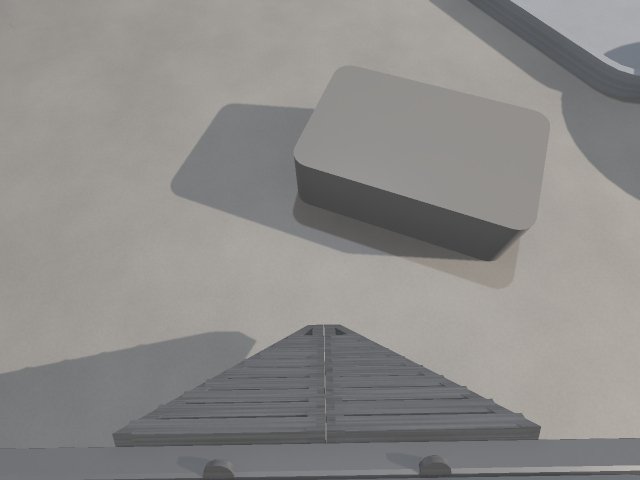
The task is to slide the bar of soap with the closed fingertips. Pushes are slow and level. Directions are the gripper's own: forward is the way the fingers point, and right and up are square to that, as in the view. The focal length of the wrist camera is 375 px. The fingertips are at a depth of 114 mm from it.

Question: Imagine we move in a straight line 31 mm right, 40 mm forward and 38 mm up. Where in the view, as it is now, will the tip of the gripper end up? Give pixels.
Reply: (403, 181)

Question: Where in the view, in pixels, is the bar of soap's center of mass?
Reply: (416, 158)

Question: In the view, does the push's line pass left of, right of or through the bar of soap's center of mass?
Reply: Through it

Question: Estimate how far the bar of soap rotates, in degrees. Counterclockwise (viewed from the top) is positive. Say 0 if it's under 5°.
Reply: 0

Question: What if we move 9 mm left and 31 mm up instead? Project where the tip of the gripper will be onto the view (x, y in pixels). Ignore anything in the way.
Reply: (289, 235)

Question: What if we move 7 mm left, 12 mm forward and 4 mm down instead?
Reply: (302, 321)

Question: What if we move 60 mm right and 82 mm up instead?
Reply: (580, 18)
